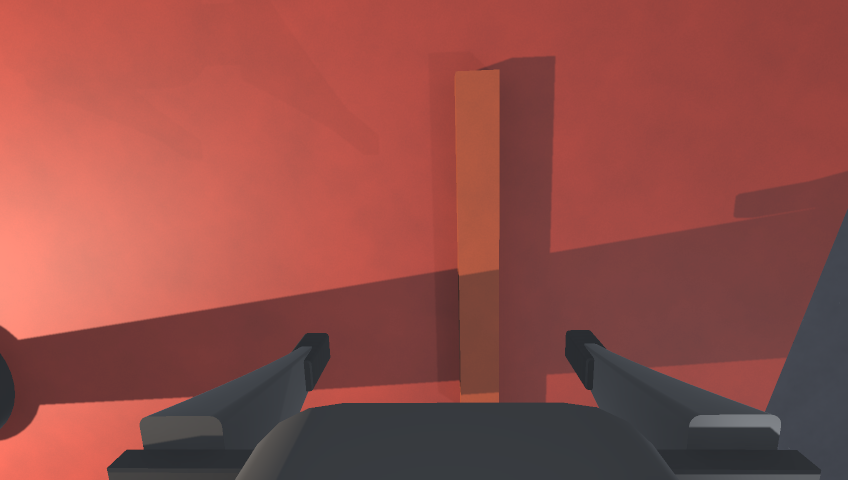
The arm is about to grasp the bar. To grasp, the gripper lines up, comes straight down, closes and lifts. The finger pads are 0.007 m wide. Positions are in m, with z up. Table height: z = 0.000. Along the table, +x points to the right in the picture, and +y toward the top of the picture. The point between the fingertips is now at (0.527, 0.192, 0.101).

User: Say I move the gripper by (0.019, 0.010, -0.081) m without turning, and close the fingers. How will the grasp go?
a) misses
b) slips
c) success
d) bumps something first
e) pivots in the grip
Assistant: a

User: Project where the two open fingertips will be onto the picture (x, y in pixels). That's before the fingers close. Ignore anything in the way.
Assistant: (402, 262) and (557, 259)

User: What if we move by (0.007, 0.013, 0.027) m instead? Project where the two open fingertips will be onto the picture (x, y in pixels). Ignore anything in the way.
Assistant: (326, 346) and (621, 343)

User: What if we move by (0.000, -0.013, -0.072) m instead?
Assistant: (365, 307) and (522, 305)
